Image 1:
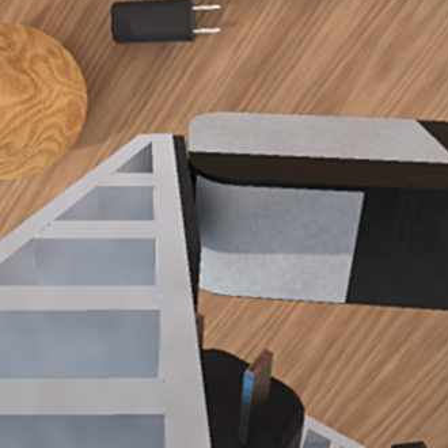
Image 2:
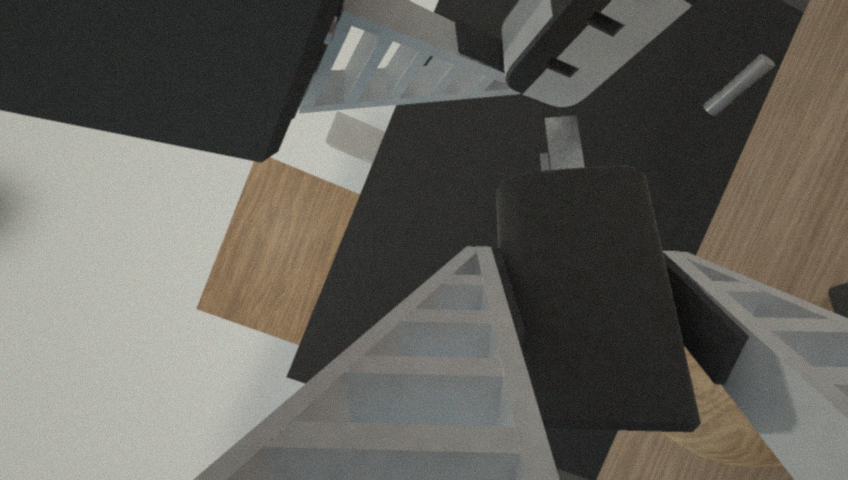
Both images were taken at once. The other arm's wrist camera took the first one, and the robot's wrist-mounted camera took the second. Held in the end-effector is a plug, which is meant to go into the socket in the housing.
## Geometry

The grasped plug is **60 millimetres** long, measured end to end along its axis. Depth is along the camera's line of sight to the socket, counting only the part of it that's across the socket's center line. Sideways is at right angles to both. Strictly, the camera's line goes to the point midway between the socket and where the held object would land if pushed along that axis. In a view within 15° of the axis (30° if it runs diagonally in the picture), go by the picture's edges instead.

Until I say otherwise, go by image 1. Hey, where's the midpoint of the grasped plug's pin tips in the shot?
(223, 340)
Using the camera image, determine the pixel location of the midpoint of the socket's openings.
(306, 258)
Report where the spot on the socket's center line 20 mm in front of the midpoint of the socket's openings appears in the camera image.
(291, 364)
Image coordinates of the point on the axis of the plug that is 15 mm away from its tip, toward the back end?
(217, 411)
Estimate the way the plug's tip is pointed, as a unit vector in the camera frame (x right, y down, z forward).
[0.01, -0.93, -0.36]
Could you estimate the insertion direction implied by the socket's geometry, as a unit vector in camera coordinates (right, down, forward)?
[0.01, -0.93, -0.36]
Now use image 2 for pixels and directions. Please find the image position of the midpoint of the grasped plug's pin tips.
(556, 136)
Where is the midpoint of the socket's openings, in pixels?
(581, 47)
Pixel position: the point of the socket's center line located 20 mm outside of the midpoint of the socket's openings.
(594, 120)
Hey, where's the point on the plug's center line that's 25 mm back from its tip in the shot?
(569, 238)
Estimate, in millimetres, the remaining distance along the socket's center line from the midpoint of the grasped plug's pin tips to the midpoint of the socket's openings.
16.3 mm
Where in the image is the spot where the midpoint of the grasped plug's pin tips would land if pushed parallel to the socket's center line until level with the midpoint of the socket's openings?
(549, 81)
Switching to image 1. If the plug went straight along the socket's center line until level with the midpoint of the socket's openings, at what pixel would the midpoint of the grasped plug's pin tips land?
(230, 253)
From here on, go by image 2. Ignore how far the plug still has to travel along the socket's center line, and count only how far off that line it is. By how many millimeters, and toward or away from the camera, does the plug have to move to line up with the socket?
7.4 mm toward the camera.
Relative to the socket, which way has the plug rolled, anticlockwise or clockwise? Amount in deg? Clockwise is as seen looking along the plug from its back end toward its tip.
35 degrees anticlockwise
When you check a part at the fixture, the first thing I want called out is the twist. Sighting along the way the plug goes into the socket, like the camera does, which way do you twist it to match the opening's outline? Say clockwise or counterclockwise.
clockwise
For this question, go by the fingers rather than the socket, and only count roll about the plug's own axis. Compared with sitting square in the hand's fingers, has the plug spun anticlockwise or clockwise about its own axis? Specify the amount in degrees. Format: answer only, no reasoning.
10 degrees anticlockwise
